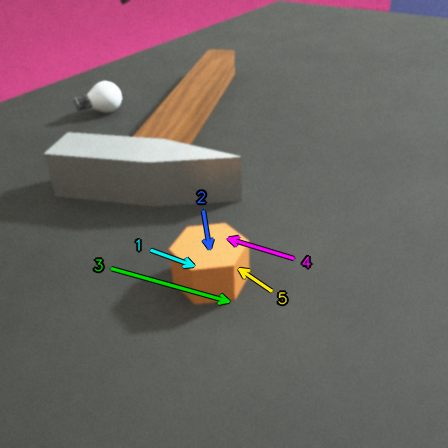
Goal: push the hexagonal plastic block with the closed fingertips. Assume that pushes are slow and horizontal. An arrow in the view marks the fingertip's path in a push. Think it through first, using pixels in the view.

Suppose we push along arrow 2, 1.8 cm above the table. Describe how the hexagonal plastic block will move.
Center of mass: (210, 262)
Path: (203, 211) to (209, 248)
The line of the push goes through the center of mass.
That leaves almost no lever to turn it.
Answer: It slides along with almost no turn.
